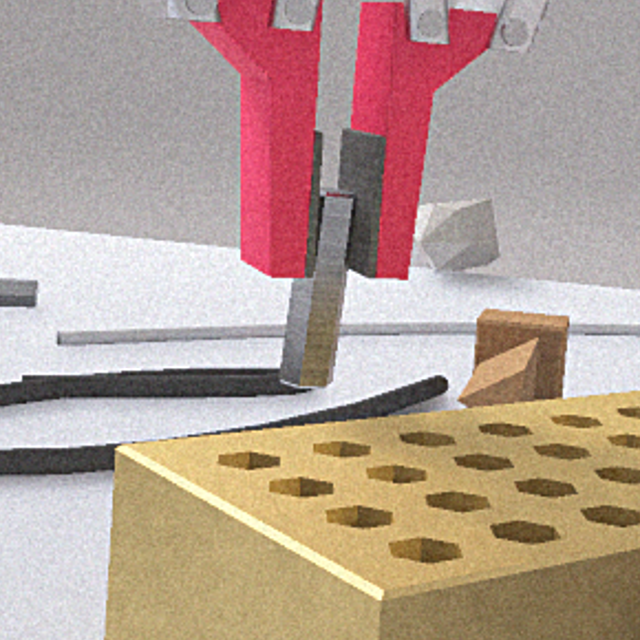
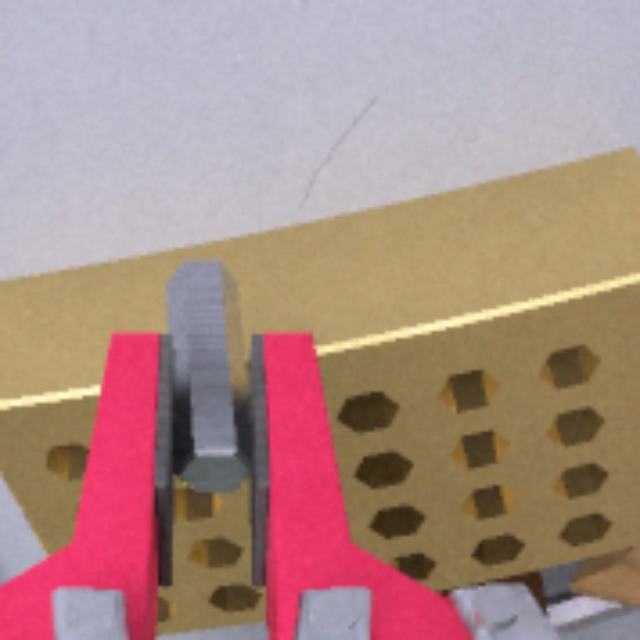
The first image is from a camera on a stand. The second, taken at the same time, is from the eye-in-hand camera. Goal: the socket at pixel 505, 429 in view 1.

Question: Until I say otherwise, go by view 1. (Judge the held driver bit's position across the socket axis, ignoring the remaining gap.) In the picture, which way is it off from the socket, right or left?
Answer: left
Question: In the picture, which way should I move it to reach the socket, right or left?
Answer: right
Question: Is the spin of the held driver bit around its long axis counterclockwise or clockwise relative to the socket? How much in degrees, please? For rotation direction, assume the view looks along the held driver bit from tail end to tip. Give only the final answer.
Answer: Clockwise, 14°
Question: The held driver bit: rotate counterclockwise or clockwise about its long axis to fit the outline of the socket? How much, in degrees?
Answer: Counterclockwise, 14°
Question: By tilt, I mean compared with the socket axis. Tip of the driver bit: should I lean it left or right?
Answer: Right.
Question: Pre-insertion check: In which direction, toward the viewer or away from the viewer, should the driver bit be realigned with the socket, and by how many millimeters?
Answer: Toward the viewer, 17 mm
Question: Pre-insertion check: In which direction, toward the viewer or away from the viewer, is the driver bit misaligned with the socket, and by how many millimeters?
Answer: Away from the viewer, 17 mm
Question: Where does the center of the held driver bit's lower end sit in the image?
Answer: (305, 383)
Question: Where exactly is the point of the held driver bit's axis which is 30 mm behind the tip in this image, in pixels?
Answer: (329, 209)
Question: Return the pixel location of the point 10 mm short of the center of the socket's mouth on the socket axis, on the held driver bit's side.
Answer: (510, 368)
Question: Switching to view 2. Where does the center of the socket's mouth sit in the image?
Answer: (368, 412)
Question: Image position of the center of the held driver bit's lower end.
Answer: (201, 280)
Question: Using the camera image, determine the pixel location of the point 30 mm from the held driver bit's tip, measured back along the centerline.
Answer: (213, 453)
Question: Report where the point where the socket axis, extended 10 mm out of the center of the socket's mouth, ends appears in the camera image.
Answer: (374, 462)
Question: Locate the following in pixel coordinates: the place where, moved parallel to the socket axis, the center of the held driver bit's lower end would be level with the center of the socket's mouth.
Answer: (201, 273)
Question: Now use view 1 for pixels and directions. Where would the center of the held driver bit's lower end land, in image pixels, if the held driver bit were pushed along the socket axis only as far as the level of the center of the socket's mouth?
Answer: (304, 392)
